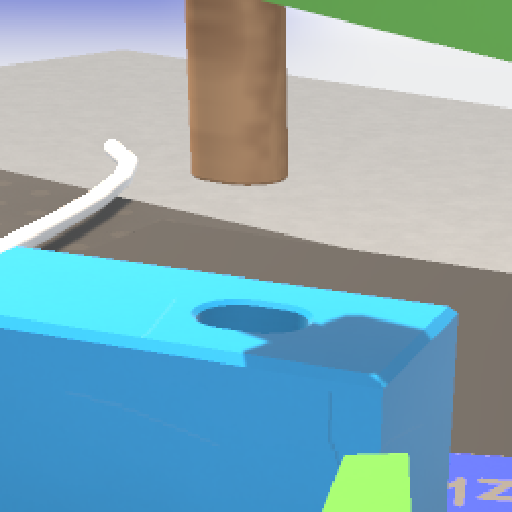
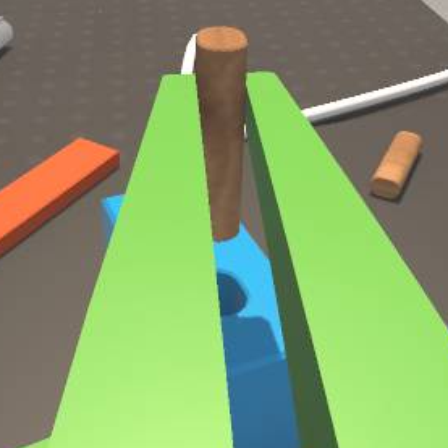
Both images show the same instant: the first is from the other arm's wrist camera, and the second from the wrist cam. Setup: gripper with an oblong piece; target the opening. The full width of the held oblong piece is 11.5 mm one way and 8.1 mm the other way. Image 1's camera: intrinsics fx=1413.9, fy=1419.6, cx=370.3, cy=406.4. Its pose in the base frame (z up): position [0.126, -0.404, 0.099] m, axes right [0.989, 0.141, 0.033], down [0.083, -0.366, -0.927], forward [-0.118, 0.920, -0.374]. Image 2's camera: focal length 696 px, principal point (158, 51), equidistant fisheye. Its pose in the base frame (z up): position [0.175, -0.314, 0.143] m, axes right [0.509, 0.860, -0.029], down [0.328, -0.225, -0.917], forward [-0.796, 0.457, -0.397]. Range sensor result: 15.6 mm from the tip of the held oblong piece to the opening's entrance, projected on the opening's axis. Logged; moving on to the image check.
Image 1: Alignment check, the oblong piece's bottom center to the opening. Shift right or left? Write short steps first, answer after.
Bottom at (239, 177), opening at (252, 315)
Gap along the axis ≈ 15.6 mm
Pushed straight in, it lands at (239, 314)
Its miss has a component of 13.2 px left
Scale that way ≈ 8.86 px/mm
Offset = 13.2 / 8.86 = 1.5 mm
So: Right
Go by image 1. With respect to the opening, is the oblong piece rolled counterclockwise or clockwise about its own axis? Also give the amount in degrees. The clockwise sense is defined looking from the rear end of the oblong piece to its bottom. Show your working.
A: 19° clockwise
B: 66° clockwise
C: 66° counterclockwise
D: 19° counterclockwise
Across its bottom, its midline runs from (202, 171) to (277, 183)
Matched to the opening, that would run from (192, 174) to (287, 181)
So it's rolled about 19° clockwise
So: A
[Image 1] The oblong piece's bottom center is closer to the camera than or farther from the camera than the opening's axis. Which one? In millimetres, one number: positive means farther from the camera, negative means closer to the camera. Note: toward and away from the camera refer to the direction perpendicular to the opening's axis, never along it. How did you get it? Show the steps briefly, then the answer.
Image 1: bottom at (239, 177), opening at (252, 315)
Image 2: bottom at (216, 225), opening at (218, 291)
Let g be the gap along the axis, d the offset away from image 1's camera, and s the offset to the right in image 1
s ≈ -1.5 mm
In image 1 it looks 14.9 mm out along the axis: 0.95 g + 0.32 d = 14.9
In image 2 it looks -0.8 mm across the axis (right is positive): 0.66 d + 0.75 s = -0.8
Solving: g = 15.5 mm, d = 0.5 mm
So: +0.5
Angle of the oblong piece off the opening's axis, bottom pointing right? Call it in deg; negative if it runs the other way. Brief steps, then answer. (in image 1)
Bottom at (239, 177)
10 mm back along its center line: (236, 84)
If it were straight, that would be at (239, 84)
The difference has a component of 2.6 px left
At about 9.41 px/mm, that's 2.6 / 9.41 = 0.3 mm
Its rear end leans asin(0.3 / 10) = 2° that way, so its bottom points right
So: +2
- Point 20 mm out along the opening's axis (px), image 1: (253, 138)
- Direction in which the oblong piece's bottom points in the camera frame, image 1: [0.00, 0.94, 0.33]
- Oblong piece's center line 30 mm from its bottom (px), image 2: (220, 74)
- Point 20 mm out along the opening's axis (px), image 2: (221, 210)
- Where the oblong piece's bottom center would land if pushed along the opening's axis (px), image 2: (215, 286)
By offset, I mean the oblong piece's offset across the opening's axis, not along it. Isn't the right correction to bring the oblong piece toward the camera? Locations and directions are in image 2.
Yes
